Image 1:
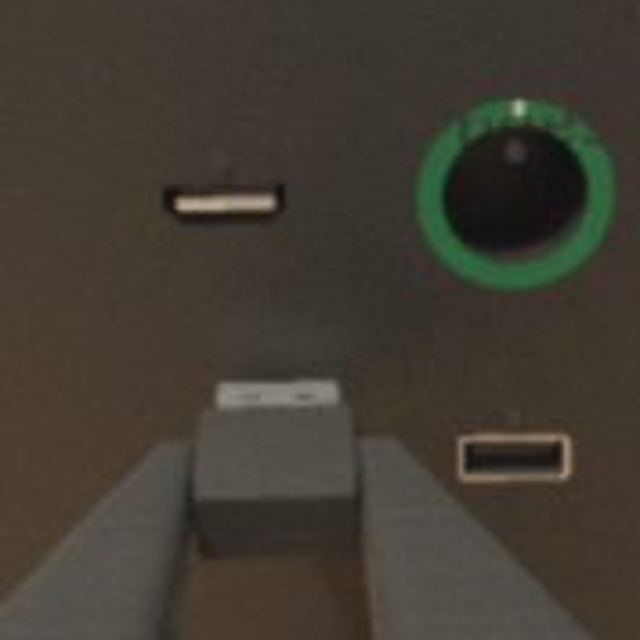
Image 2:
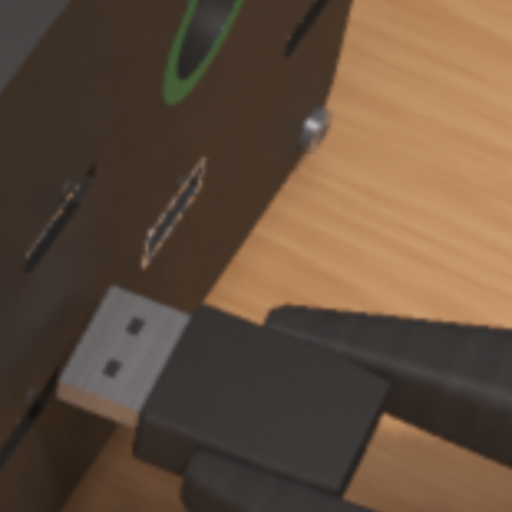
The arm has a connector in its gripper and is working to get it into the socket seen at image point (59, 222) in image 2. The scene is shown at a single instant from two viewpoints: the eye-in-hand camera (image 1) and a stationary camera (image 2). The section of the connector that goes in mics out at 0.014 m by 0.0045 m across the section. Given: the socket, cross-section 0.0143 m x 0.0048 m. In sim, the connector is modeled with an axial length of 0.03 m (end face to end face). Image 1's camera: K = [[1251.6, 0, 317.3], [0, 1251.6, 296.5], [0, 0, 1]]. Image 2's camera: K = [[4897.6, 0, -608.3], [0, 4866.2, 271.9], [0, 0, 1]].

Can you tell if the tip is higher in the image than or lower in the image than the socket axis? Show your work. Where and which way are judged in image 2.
Tip at (81,345), socket at (59,222)
Gap along the axis ≈ 2.6 mm
Pushed straight in, it lands at (57,334)
Its miss has a component of 101.8 px toward the bottom of the picture
Scale that way ≈ 10.09 px/mm
Offset = 101.8 / 10.09 = 10.1 mm
=> Lower
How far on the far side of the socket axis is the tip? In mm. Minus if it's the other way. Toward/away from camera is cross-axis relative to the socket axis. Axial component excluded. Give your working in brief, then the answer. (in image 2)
Image 2: tip at (81,345), socket at (59,222)
Image 1: tip at (278,399), socket at (224,205)
Let g be the gap along the axis, d the offset away from image 2's camera, and s the offset downward in image 2
s ≈ 10.1 mm
In image 2 it looks 7.4 mm out along the axis: 0.98 g + 0.22 d = 7.4
In image 1 it looks 15.9 mm across the axis (right is positive): 0.91 d - 0.41 s = 15.9
Solving: g = 2.6 mm, d = 22.0 mm
=> 22.0
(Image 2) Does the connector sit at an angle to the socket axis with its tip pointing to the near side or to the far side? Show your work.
If it were straight, the connector would be seen about 78° from end-on
It's seen about 81° from end-on
Its rear end leans 81 - 78 = 3° to the far side, so its tip points to the near side
=> Near side
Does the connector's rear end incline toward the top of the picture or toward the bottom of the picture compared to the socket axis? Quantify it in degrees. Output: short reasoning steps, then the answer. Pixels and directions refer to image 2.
Tip at (81,345)
20 mm back along its center line: (267,418)
If it were straight, that would be at (260,431)
The difference has a component of 14.9 px toward the top of the picture
At about 10.01 px/mm, that's 14.9 / 10.01 = 1.5 mm
Its rear end leans asin(1.5 / 20) = 4° that way, so its tip points toward the bottom of the picture
=> Up, 4 degrees
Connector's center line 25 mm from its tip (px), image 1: (277,504)
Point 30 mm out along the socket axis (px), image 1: (180,296)
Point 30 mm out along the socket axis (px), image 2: (340,355)
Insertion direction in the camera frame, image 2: [-0.84, -0.43, 0.33]
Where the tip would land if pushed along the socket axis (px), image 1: (280,389)
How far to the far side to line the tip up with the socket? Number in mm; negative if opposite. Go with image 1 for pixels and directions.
-20.2
